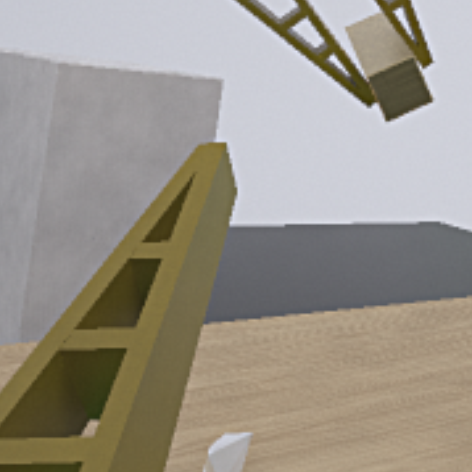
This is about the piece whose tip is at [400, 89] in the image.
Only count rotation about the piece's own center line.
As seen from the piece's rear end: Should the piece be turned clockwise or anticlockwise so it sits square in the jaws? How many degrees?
Clockwise, 11.3°
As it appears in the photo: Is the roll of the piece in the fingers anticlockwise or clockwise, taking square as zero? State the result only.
Clockwise
